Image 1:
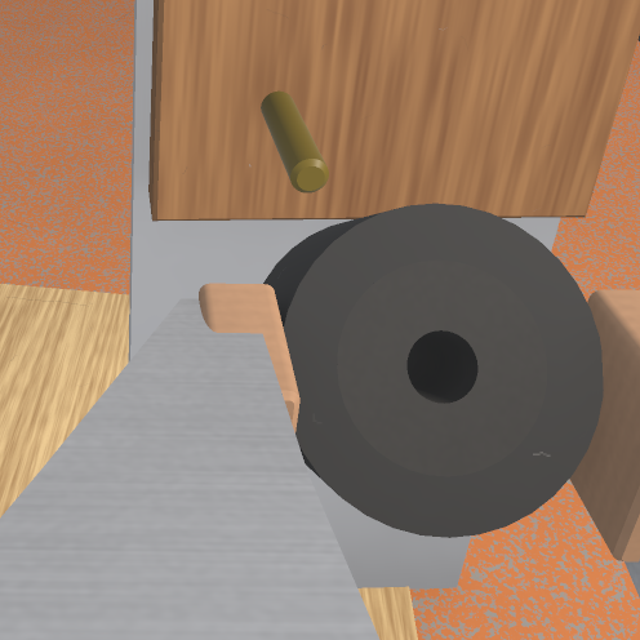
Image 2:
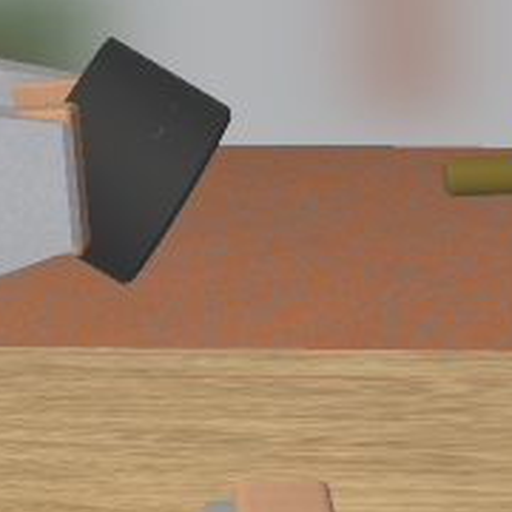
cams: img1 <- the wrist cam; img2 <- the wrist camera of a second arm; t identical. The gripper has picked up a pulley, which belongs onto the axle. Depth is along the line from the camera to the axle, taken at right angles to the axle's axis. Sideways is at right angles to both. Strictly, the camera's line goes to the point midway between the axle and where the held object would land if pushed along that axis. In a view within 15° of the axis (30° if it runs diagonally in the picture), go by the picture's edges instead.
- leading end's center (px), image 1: (375, 349)
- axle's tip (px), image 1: (310, 178)
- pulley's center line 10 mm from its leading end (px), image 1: (406, 357)
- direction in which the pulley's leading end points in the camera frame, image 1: [-0.03, 0.12, 0.99]
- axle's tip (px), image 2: (444, 176)
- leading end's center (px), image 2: (179, 198)
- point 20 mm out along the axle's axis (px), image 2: (297, 182)
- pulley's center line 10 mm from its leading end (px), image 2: (116, 160)
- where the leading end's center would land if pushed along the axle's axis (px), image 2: (443, 186)
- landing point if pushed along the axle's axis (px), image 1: (304, 187)
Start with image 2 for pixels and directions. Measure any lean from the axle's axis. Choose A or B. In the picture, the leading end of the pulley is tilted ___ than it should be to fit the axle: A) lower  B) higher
A
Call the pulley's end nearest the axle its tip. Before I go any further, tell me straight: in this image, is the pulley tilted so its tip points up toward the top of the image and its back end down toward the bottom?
No
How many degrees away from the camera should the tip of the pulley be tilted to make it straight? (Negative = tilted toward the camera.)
-7°
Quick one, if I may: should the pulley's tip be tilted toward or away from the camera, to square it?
Toward
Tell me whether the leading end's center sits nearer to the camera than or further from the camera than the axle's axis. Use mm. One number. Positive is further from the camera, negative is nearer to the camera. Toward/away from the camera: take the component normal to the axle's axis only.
1
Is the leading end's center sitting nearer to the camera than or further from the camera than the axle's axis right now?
further
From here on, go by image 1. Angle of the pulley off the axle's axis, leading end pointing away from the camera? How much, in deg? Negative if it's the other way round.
32
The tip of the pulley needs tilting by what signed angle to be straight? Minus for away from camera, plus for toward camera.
+32°
